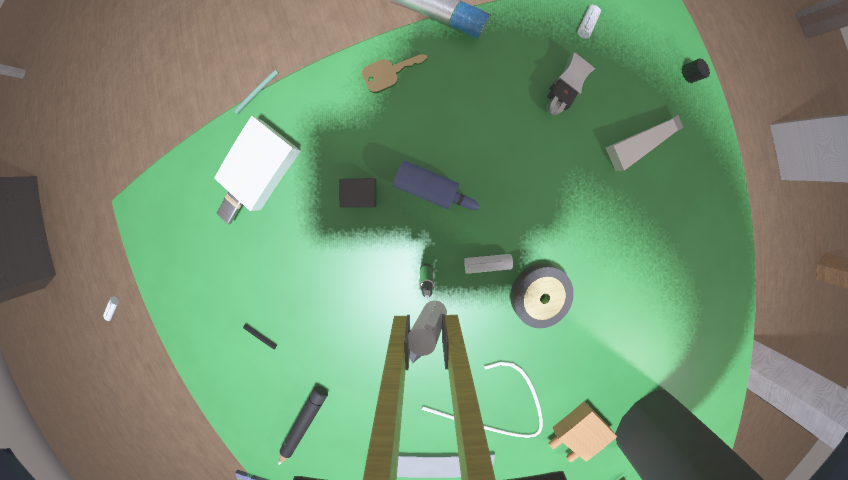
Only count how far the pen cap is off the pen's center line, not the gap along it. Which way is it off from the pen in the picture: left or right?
Right
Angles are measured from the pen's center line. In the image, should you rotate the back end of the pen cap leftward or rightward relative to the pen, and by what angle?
Rightward, 10.7°
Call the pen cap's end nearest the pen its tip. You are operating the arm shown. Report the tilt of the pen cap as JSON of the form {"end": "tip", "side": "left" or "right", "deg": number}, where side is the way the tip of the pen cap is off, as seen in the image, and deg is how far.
{"end": "tip", "side": "right", "deg": 10.7}
